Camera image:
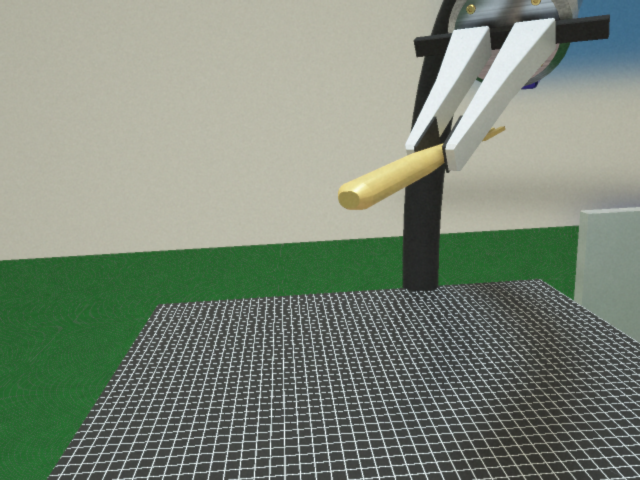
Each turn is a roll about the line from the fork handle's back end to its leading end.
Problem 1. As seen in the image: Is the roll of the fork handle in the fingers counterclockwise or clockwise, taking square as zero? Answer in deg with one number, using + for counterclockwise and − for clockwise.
5
